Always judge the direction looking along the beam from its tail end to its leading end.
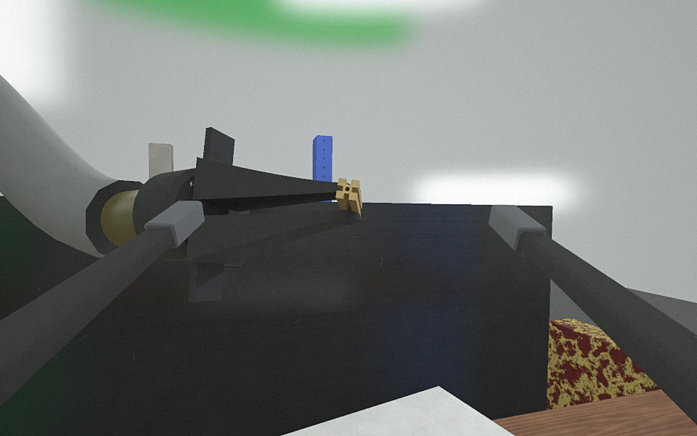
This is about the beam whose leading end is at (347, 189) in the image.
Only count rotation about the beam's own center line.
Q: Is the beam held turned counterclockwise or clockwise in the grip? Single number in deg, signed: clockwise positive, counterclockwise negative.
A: -7
